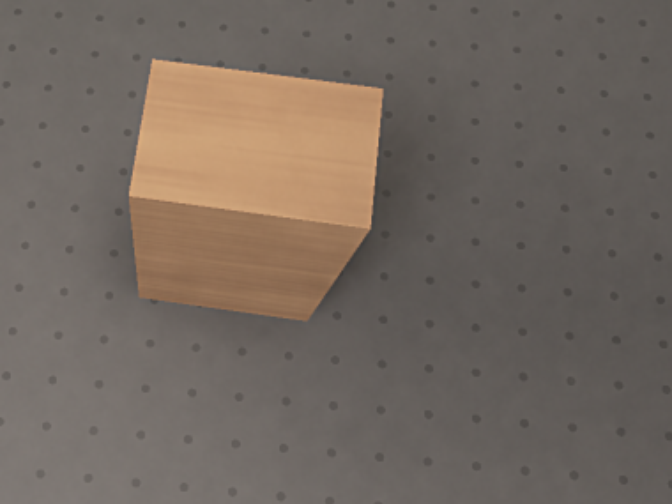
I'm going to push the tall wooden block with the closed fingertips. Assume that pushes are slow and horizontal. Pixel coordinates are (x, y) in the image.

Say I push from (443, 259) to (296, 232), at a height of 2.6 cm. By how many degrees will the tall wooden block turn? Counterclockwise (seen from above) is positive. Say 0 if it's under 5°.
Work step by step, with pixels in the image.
In the image, it goes mostly left.
The center of mass is at (241, 210). Projected to the push's height, it's at (238, 221).
The push's line passes through the center of mass.
Pushing left, through the center of mass, slides it with almost no turn.
Answer: 0
